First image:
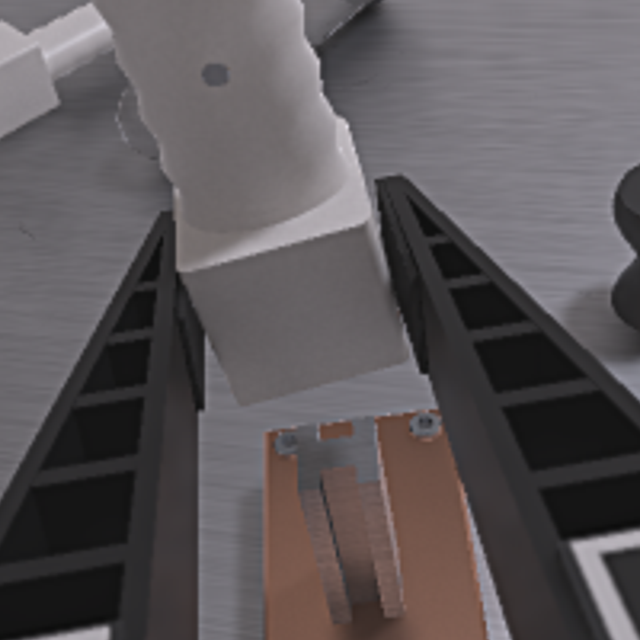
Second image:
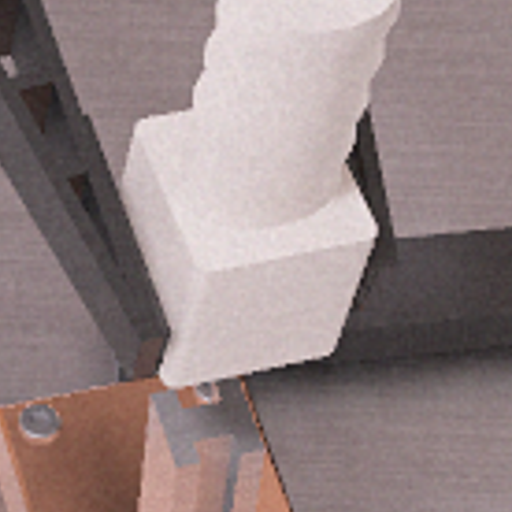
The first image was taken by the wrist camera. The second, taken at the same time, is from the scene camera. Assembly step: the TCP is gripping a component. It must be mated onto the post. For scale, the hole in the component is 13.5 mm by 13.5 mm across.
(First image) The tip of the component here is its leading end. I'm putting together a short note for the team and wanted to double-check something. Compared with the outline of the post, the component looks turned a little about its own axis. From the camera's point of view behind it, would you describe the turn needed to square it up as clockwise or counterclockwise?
Clockwise
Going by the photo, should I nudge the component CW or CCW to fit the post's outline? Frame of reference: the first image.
Nudge it 5° CW.
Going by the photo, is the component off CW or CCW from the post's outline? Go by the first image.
It's off 5° CCW.
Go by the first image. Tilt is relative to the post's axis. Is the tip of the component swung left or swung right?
It's swung right.
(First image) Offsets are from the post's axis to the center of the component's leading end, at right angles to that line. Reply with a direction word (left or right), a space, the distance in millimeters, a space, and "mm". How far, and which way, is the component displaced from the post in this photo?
right 1 mm
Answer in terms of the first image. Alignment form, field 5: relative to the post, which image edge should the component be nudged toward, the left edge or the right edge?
Left edge
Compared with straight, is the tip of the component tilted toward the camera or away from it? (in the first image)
The tip is tilted 3° toward the camera.
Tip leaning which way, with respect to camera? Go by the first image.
Toward the camera.
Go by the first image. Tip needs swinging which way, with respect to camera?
Away from the camera.
